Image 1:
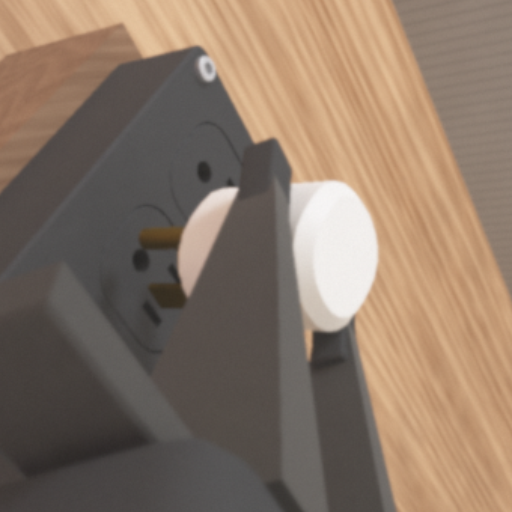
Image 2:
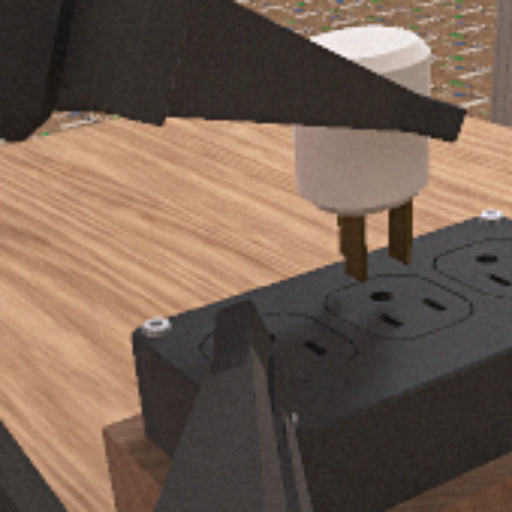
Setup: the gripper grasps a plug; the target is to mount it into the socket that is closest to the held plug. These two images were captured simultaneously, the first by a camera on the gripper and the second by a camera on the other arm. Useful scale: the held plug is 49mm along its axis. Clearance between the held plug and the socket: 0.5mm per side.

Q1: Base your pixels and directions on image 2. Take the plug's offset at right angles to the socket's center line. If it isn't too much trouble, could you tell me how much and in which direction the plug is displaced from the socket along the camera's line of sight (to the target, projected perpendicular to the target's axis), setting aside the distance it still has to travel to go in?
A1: 5 mm away from the camera
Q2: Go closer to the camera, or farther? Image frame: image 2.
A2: Closer.
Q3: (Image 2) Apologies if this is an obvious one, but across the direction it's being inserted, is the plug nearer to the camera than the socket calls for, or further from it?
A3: further
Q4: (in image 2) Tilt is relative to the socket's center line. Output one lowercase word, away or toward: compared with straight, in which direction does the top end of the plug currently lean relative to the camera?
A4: toward
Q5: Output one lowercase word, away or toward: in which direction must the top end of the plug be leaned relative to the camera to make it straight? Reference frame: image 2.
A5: away
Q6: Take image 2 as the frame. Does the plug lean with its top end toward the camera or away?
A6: toward
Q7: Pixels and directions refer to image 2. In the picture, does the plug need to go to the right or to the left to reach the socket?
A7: It needs to go to the right.
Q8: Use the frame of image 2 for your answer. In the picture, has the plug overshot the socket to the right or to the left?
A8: It has overshot to the left.
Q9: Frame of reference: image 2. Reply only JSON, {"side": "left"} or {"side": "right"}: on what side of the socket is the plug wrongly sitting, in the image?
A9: {"side": "left"}
